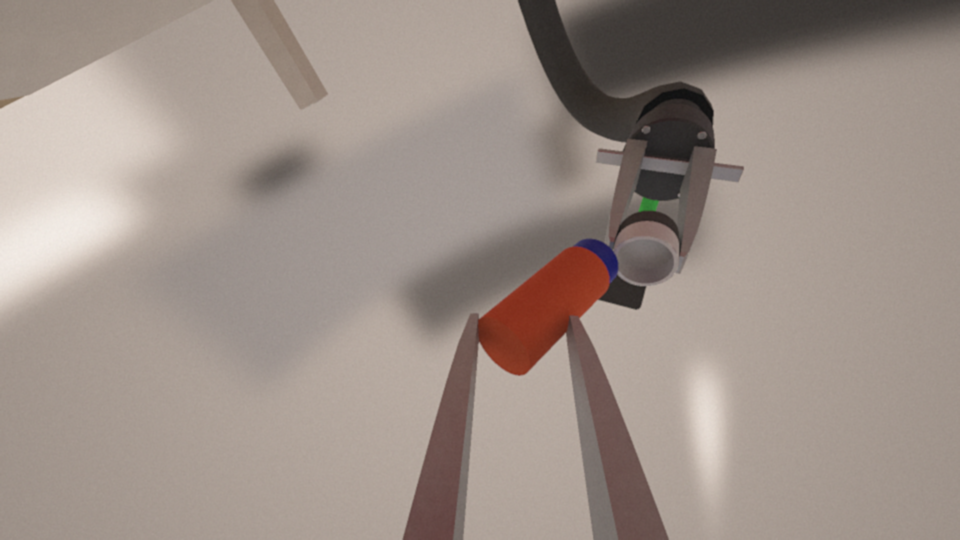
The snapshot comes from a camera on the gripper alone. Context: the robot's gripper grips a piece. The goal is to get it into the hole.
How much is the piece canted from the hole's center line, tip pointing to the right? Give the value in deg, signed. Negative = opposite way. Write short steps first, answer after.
Tip at [595, 260]
50 mm back along its center line: [531, 318]
If it were straight, that would be at [573, 335]
The difference has a component of 45.5 px to the left
At about 2.64 px/mm, that's 45.5 / 2.64 = 17.2 mm
Its rear end leans asin(17.2 / 50) = 20° that way, so its tip points to the right
Answer: 20
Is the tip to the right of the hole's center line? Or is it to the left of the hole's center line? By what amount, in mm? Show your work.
Tip at [595, 260], hole at [644, 262]
Gap along the axis ≈ 4.0 mm
Pushed straight in, it lands at [597, 255]
Its miss has a component of 47.4 px to the left
Scale that way ≈ 2.27 px/mm
Offset = 47.4 / 2.27 = 20.9 mm
Answer: 20.9 mm left
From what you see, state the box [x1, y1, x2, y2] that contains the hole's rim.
[615, 239, 673, 283]
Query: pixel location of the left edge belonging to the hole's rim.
[616, 257]
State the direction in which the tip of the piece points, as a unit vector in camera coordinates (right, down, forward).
[0.68, -0.48, 0.56]
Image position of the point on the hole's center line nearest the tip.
[643, 267]
